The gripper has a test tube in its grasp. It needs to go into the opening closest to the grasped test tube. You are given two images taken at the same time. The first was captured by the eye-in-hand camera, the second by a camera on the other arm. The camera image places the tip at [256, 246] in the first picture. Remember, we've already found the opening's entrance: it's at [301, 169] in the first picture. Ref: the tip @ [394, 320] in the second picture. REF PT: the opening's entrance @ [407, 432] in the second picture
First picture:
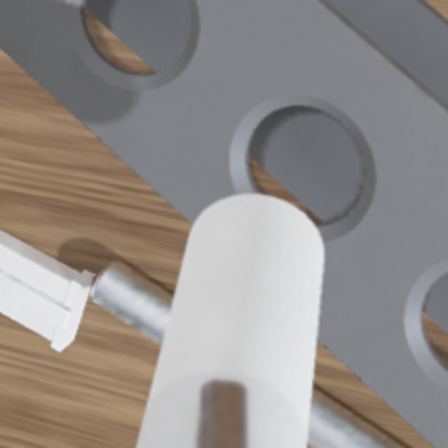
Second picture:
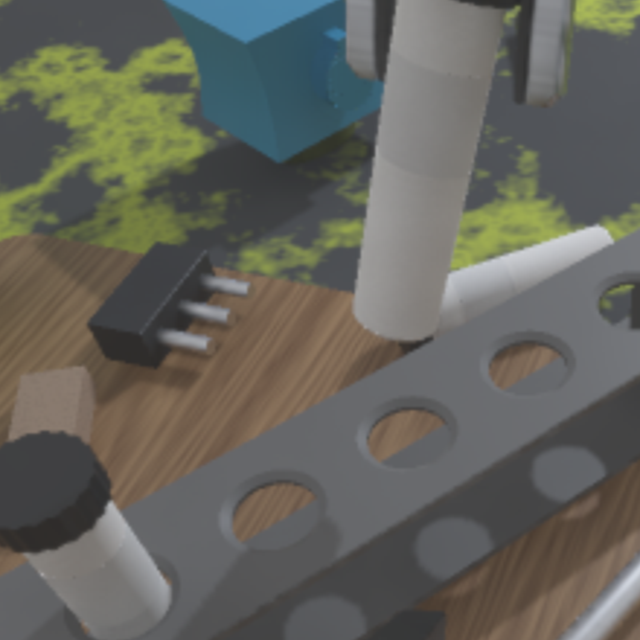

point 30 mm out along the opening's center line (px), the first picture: [217, 246]
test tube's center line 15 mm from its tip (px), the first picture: [242, 327]
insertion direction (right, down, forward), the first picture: [0.38, -0.19, 0.90]
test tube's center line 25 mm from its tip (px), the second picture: [417, 194]
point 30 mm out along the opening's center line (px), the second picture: [384, 323]
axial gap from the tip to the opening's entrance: 27.5 mm
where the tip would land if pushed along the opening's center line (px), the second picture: [414, 419]
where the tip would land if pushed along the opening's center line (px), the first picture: [328, 175]
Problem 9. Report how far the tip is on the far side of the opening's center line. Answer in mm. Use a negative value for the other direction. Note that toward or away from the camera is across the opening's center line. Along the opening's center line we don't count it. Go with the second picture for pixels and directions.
3.5
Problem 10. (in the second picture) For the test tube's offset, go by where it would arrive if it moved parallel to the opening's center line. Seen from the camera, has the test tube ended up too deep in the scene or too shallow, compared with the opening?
Too deep
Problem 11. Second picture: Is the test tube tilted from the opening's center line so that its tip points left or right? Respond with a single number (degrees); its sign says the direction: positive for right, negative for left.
-19
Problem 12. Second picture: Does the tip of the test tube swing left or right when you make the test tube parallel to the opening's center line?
right
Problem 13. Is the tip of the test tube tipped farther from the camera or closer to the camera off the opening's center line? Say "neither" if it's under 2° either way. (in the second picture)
closer
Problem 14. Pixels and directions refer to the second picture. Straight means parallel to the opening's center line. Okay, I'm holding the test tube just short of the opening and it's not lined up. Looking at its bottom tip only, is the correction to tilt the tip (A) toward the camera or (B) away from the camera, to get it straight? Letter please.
B
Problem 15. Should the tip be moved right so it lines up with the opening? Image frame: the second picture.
no
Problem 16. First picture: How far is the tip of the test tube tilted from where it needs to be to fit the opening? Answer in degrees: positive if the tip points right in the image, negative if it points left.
-15°
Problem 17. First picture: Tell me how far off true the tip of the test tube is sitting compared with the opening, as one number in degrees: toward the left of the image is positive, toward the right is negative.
15°
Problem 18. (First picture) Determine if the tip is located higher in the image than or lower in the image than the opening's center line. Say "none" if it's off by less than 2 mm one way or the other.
none
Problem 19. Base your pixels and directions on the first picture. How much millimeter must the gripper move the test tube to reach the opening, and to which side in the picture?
4.1 mm to the left
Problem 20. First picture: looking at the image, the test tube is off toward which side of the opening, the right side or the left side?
the right side
